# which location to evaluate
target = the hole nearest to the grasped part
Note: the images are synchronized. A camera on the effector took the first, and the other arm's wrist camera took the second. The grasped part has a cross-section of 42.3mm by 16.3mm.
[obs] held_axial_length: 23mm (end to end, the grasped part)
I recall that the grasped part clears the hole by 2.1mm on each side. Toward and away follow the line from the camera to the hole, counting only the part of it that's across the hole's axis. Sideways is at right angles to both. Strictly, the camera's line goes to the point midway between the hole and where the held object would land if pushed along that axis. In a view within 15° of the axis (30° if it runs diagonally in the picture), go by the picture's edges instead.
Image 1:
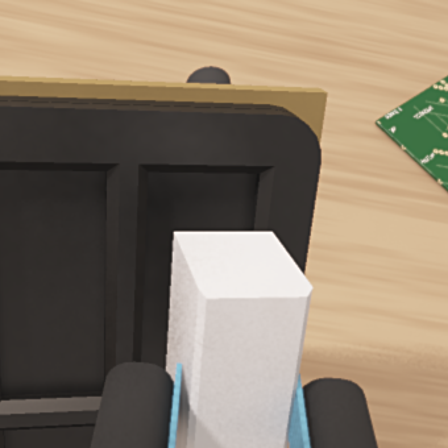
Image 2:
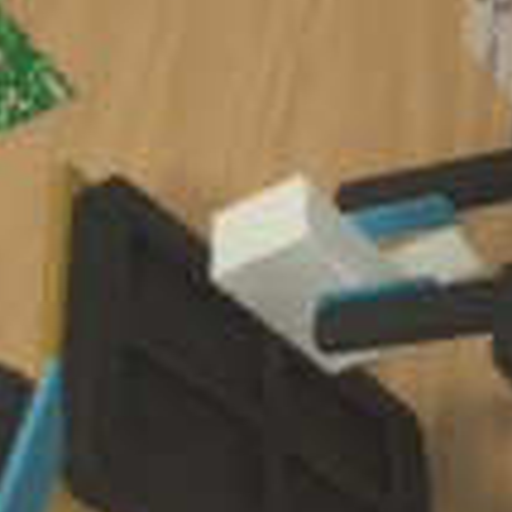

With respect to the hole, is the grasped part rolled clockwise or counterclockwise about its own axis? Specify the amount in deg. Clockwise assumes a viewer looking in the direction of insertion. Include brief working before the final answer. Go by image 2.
Across its leading end, its midline runs from (270, 271) to (270, 326)
Matched to the hole, that would run from (270, 271) to (270, 326)
So it's rolled about 0°
So: 0°
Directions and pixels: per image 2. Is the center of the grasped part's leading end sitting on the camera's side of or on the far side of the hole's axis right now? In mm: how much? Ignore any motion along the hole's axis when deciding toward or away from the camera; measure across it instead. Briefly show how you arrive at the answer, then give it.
Image 2: leading end at (270, 298), hole at (206, 318)
Image 1: leading end at (212, 343), hole at (198, 295)
Let g be the gap along the axis, d the offset away from image 2's camera, and s the offset downward in image 2
s ≈ 1.6 mm
In image 2 it looks 14.0 mm out along the axis: 0.86 g + 0.5 d = 14.0
In image 1 it looks 8.7 mm out along the axis: 0.46 g + 0.85 d + 0.26 s = 8.7
Solving: g = 15.5 mm, d = 1.4 mm
So: Far side, 1.4 mm
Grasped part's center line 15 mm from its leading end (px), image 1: (230, 389)
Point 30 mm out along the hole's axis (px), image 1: (233, 376)
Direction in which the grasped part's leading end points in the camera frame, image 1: [-0.18, -0.50, 0.84]
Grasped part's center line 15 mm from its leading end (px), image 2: (328, 273)
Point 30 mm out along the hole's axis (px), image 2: (321, 267)
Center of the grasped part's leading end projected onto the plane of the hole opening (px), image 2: (212, 324)
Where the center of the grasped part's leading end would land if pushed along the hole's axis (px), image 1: (195, 305)
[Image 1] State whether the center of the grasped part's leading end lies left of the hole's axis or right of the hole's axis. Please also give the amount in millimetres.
Left, 1.1 mm
